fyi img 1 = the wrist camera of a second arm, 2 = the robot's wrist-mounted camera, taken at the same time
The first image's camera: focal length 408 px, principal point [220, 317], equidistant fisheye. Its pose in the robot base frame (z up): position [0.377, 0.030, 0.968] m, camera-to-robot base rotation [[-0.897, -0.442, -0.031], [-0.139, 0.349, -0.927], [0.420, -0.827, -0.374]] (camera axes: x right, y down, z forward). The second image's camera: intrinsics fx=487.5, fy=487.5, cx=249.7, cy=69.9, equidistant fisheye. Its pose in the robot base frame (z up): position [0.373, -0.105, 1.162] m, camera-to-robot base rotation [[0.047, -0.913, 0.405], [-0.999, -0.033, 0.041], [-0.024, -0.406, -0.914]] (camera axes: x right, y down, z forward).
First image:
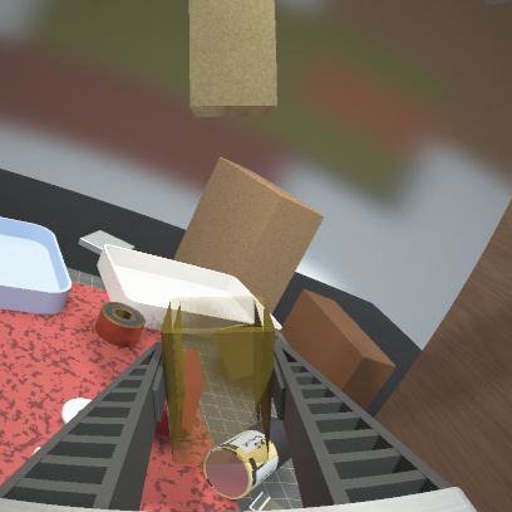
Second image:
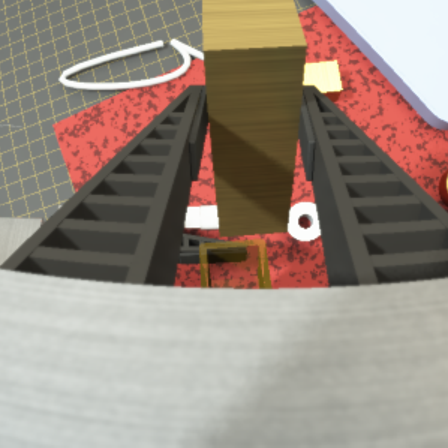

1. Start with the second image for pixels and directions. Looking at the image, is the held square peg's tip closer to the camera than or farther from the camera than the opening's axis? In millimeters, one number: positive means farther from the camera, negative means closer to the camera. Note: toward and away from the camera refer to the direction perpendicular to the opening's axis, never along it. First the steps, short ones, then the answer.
The second image: tip at [250, 207], opening at [234, 270]
The first image: tip at [232, 111], opening at [217, 312]
Let g be the gap along the axis, d the offset away from the second image's camera, and s the offset to the right in the second image
s ≈ 7.6 mm
In the second image it looks 23.4 mm out along the axis: 0.45 g + 0.89 d - 0.03 s = 23.4
In the first image it looks 62.3 mm out along the axis: 0.94 g + 0.02 d + 0.34 s = 62.3
Solving: g = 63.6 mm, d = -5.6 mm
So: -5.6

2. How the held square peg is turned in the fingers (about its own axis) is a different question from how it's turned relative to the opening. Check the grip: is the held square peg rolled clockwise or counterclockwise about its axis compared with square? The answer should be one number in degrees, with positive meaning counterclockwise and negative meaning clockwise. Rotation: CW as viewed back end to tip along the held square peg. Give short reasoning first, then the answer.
Across its tip, its midline runs from [218, 209] to [283, 204]
Square in the fingers, that would run from [218, 206] to [283, 206]
So it's rolled about 5° counterclockwise
So: +5

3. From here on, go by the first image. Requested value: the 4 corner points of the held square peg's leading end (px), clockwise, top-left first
[190, 106], [277, 106], [267, 116], [195, 117]

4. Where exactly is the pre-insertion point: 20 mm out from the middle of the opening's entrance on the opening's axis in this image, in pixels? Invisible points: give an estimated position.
[216, 251]

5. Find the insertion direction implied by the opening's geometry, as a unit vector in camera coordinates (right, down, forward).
[0.01, 0.94, 0.35]

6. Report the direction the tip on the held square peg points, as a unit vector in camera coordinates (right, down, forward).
[0.01, 0.94, 0.35]

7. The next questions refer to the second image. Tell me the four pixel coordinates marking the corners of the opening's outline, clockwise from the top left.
[206, 249], [258, 245], [264, 291], [209, 296]

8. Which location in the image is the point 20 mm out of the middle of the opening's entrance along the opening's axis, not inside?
[233, 250]

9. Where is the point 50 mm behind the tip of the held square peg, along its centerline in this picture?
[250, 113]

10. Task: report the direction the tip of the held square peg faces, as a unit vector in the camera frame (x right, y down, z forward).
[0.00, 0.76, 0.64]

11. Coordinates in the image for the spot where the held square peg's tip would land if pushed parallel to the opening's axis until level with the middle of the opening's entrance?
[250, 279]

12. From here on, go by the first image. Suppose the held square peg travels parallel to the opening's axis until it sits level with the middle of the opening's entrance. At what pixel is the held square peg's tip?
[234, 304]

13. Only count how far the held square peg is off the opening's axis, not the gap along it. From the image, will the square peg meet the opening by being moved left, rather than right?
Yes

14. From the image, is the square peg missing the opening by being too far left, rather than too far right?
No
